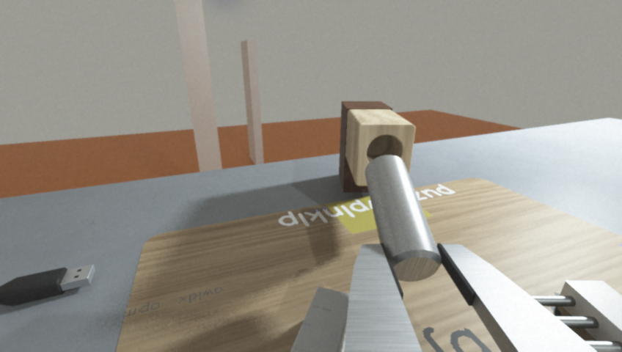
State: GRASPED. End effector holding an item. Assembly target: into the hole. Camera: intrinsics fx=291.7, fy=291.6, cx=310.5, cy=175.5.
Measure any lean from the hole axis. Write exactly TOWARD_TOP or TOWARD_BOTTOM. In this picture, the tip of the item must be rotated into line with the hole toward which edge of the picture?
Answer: TOWARD_BOTTOM
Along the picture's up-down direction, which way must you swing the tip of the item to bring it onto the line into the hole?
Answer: Downward
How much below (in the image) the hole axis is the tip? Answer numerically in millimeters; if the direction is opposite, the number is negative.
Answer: 0
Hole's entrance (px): (384, 152)
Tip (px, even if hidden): (384, 168)
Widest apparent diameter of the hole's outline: 37 px
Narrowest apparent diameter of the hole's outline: 33 px
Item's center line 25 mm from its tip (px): (393, 201)
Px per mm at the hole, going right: 1.5
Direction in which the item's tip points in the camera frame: [0.00, -0.66, 0.75]
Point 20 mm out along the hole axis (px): (392, 162)
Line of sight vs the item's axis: 42°
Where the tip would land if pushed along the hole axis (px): (374, 153)
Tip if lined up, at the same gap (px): (396, 167)
